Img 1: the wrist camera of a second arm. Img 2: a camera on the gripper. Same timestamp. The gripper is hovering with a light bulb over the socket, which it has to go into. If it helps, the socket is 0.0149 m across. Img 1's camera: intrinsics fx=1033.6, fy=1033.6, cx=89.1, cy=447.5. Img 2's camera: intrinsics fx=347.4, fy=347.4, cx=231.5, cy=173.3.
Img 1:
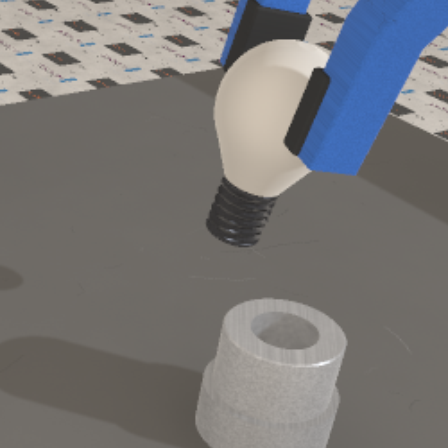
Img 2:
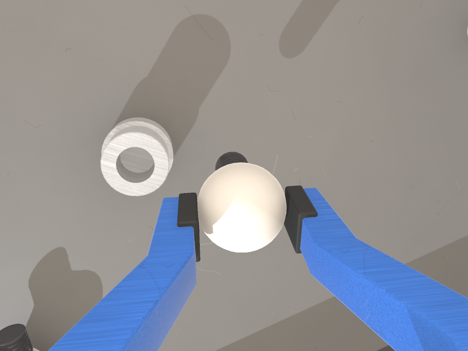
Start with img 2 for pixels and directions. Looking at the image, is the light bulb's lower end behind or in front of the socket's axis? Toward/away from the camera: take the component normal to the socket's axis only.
behind

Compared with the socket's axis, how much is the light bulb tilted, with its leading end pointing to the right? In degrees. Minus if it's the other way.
6

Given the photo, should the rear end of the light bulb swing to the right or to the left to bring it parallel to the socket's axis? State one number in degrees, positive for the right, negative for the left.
6

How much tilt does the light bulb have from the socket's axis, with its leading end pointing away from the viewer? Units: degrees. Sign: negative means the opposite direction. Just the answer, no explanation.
-8

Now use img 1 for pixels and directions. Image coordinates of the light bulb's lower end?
x=231, y=232

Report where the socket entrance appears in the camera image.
x=285, y=330

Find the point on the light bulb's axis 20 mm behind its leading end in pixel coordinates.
x=262, y=157

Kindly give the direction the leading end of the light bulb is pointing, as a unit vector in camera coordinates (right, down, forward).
[-0.26, 0.72, 0.64]

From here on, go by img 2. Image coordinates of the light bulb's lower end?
x=231, y=166

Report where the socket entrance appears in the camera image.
x=135, y=165

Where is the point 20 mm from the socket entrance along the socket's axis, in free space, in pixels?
x=131, y=180

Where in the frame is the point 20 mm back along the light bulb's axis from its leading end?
x=237, y=190

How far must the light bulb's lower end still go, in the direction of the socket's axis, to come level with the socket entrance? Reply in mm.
3 mm

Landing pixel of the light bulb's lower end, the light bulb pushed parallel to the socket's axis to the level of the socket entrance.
x=230, y=164

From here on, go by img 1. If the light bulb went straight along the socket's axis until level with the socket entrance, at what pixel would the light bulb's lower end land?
x=229, y=243

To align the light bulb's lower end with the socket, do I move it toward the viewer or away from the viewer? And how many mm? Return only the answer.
35 mm toward
